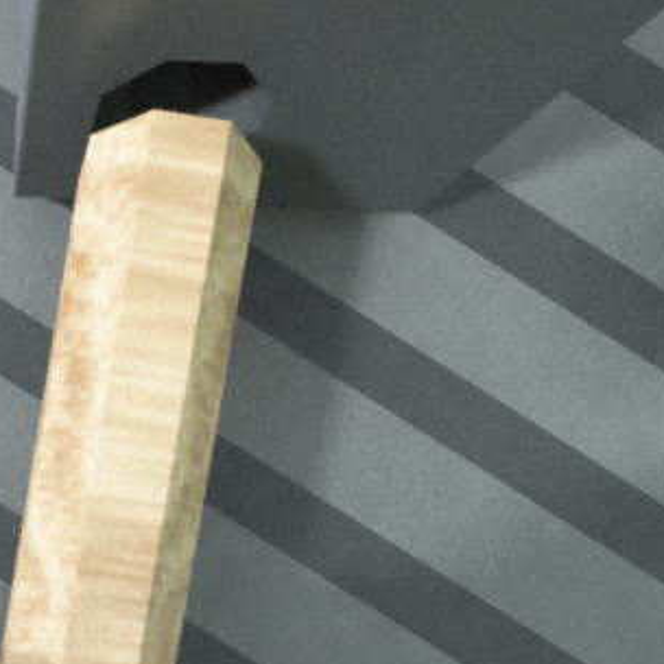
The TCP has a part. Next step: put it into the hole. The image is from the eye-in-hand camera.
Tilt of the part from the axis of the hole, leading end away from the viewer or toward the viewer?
away
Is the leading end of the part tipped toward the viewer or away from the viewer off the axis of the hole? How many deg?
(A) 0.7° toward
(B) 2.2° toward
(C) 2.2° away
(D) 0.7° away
C
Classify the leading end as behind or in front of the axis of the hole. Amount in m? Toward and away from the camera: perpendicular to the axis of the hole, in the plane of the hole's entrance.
in front, 0.0019 m
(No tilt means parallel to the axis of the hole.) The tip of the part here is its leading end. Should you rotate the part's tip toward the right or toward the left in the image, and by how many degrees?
Toward the left, 6.3°
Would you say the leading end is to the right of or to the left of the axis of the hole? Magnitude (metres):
left, 0.0012 m
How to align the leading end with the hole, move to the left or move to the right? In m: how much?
right, 0.0012 m
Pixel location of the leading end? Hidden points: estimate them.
(166, 170)
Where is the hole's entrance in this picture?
(177, 121)
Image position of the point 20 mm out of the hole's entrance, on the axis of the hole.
(169, 249)
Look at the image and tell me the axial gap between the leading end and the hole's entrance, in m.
0.0085 m
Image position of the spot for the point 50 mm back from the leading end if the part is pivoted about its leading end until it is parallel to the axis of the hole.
(148, 488)
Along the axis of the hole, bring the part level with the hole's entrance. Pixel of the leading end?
(169, 114)
